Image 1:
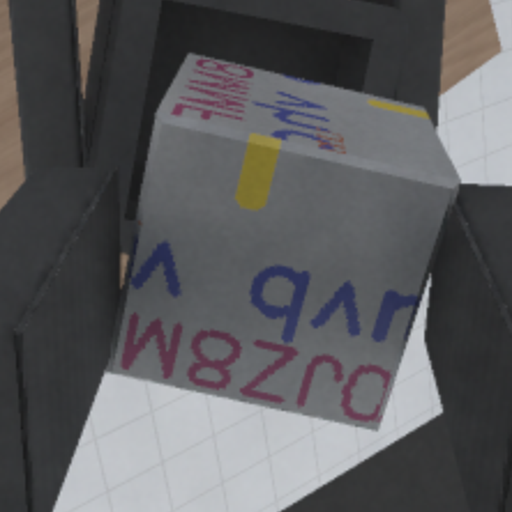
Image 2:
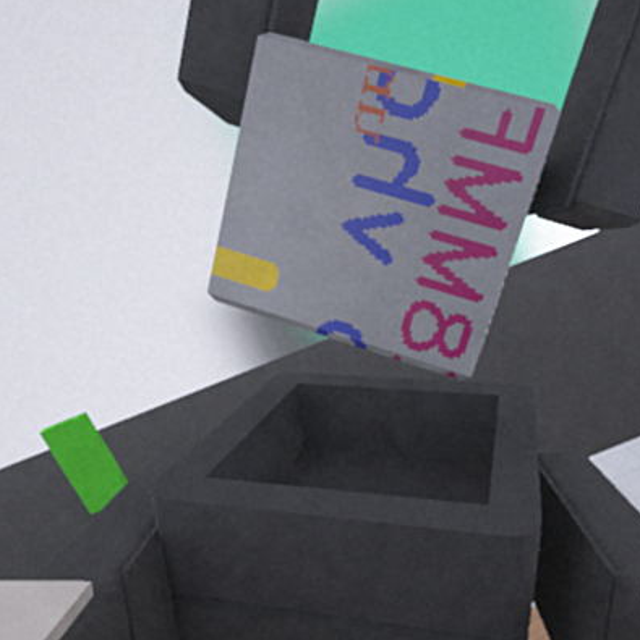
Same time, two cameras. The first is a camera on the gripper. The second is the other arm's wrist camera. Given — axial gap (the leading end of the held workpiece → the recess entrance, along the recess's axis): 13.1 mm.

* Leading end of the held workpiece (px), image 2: [365, 329]
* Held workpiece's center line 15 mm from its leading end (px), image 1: [277, 229]
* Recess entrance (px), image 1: [250, 127]
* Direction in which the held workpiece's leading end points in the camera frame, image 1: [0.04, -0.33, 0.94]
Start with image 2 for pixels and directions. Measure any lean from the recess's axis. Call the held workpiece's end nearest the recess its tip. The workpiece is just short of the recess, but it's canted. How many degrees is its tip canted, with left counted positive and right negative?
+17°
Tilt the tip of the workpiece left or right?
Right
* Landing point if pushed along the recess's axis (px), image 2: [367, 413]
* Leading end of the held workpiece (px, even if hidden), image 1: [279, 186]
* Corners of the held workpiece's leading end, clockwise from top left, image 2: [215, 300], [300, 295], [475, 350], [462, 380]
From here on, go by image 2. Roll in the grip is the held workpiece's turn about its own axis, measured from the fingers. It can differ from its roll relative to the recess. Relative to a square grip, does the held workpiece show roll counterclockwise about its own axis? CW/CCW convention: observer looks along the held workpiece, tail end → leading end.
No
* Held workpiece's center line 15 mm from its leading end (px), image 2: [394, 224]
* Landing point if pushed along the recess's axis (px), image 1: [256, 167]
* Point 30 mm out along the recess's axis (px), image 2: [366, 208]
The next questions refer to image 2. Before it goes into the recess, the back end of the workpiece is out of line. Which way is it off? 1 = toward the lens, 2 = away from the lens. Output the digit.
2
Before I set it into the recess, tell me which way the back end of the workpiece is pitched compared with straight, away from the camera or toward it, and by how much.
Away from the camera by 7°
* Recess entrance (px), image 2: [372, 430]
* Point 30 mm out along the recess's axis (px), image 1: [309, 170]
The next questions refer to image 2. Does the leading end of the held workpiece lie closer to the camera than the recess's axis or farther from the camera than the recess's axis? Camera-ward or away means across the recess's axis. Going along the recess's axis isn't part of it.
Farther
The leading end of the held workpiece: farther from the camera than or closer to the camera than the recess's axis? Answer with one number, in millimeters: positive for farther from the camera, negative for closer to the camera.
+6.5
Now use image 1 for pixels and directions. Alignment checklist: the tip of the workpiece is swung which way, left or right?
right
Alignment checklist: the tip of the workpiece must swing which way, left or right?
left
